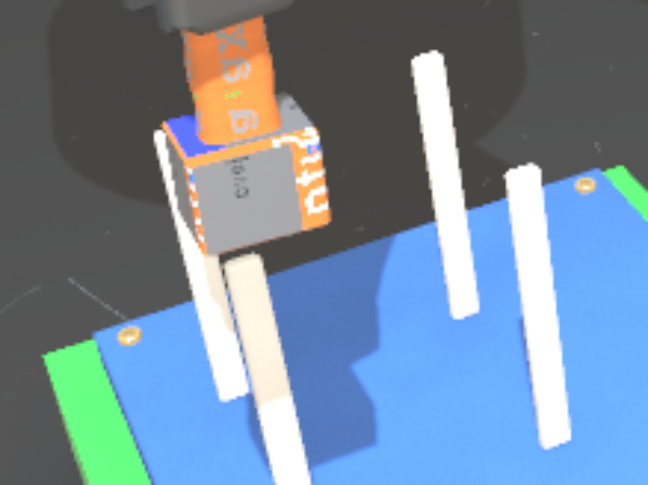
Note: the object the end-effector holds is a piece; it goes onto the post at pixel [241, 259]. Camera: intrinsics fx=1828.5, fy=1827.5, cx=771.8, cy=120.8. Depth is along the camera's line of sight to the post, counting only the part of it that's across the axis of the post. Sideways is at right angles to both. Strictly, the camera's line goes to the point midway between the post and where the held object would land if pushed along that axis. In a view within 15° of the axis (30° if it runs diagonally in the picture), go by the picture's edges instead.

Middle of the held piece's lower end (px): [254, 217]
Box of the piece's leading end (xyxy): [176, 178, 333, 259]
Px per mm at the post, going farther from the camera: 4.0
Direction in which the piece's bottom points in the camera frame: [0.01, 0.88, 0.47]
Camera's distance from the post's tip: 26.8 cm
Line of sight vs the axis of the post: 56 degrees
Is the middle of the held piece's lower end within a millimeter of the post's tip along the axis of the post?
No
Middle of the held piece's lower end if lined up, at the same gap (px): [213, 137]
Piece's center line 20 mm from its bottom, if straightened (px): [224, 80]
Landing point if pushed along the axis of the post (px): [282, 343]
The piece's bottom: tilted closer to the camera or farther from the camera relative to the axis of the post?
Closer
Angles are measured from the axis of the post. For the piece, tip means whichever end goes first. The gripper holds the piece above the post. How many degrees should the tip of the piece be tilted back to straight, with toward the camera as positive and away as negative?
-4°
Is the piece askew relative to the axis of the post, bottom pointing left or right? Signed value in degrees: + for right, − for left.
-3
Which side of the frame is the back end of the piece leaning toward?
Right
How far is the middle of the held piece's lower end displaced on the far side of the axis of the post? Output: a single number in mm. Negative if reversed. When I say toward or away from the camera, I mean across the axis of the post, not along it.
-21.3
